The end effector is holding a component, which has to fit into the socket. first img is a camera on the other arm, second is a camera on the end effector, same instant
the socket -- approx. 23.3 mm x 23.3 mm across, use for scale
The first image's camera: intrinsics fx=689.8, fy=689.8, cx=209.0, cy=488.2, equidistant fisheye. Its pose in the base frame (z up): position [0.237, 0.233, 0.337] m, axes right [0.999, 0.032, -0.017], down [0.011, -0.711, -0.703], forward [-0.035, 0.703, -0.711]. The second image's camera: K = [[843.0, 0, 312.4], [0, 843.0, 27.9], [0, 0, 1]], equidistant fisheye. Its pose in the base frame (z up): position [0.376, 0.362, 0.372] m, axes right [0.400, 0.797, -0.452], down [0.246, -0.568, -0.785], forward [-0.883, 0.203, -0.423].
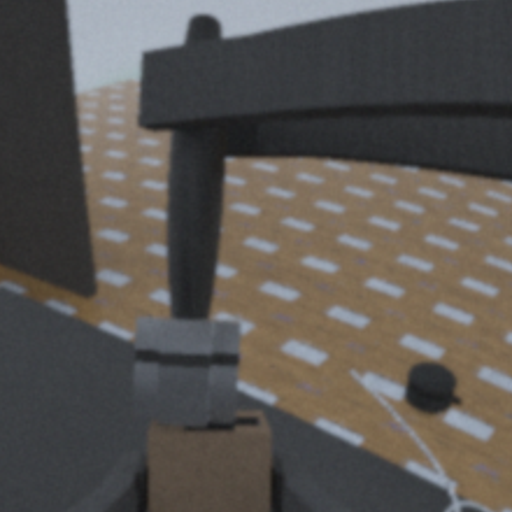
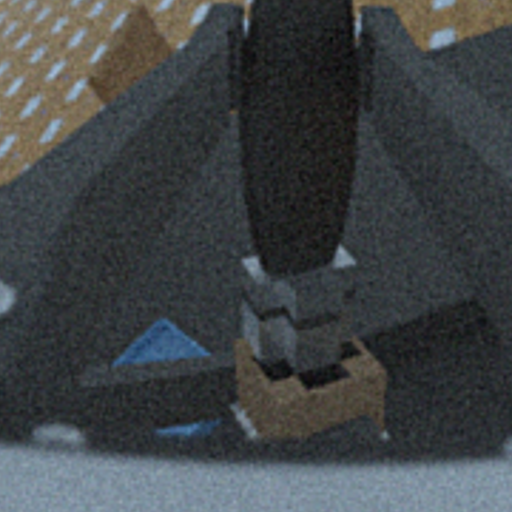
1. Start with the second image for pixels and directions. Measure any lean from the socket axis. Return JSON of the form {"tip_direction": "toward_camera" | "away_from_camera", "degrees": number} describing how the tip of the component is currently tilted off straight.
{"tip_direction": "away_from_camera", "degrees": 2}

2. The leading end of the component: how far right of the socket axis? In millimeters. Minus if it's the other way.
-2.1

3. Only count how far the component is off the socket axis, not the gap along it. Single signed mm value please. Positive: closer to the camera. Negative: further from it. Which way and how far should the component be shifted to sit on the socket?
5.1

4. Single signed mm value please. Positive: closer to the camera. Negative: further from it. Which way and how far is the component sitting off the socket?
-5.1

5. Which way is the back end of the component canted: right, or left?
It's canted right.

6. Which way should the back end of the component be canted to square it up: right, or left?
It should be canted left.

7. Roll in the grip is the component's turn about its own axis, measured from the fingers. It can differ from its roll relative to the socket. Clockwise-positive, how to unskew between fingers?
+23°

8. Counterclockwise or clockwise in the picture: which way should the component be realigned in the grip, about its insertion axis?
clockwise
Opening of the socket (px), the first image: (209, 420)
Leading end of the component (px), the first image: (185, 417)
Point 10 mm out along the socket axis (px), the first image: (209, 377)
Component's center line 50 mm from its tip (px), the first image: (195, 199)
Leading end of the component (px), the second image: (297, 340)
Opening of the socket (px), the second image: (307, 355)
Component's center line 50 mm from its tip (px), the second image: (300, 152)
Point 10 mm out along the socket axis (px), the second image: (306, 321)
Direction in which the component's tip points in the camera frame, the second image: [-0.02, 0.95, 0.31]
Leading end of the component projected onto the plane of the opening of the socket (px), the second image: (297, 343)
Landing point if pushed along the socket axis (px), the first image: (185, 420)
